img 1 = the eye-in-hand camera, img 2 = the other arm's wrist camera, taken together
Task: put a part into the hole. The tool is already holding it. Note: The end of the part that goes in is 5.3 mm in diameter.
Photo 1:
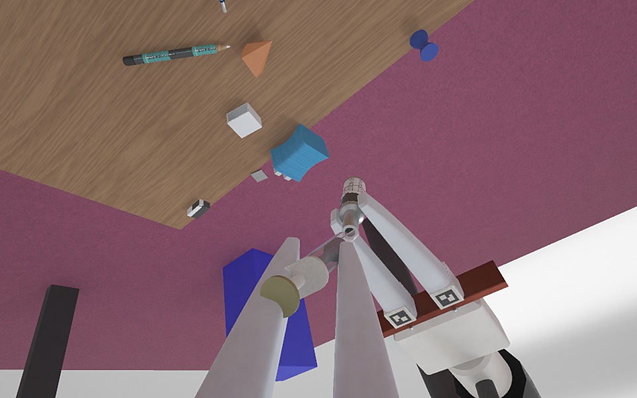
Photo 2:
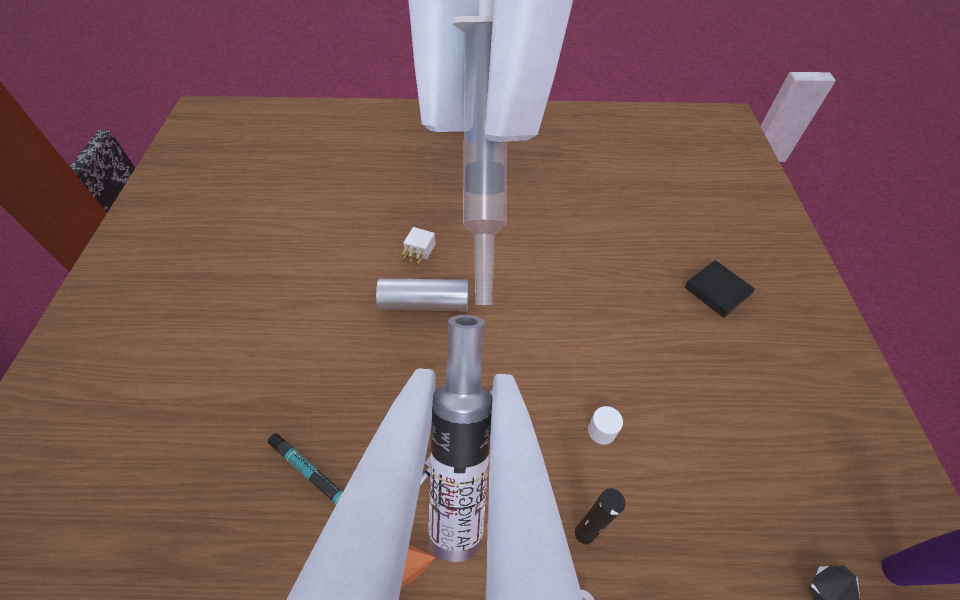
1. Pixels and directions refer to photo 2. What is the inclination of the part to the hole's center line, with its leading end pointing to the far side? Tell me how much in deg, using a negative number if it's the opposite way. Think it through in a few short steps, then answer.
If it were straight, the part would be seen about 71° from end-on
It's seen about 91° from end-on
Its rear end leans 91 - 71 = 20° to the far side, so its leading end points to the near side
So: -20
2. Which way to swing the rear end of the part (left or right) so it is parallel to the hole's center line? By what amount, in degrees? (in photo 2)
Right, 3°
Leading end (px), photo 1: [355, 232]
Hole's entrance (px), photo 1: [349, 232]
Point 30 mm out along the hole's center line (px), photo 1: [346, 262]
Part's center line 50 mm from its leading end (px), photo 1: [322, 261]
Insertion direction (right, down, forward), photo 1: [0.14, -0.40, 0.91]
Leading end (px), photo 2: [483, 304]
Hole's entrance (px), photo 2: [466, 321]
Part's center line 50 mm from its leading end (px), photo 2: [485, 111]
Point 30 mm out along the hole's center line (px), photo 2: [472, 204]
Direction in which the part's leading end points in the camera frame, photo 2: [-0.01, 1.00, -0.04]
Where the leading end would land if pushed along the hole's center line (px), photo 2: [482, 322]
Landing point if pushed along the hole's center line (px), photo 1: [355, 228]
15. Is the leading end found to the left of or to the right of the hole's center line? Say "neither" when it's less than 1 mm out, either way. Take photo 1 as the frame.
Right
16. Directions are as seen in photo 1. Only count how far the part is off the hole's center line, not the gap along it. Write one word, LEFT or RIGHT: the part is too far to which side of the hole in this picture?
RIGHT
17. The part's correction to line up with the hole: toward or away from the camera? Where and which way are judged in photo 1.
Away
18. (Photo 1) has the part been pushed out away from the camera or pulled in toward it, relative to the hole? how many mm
pulled in toward the camera, 2.7 mm
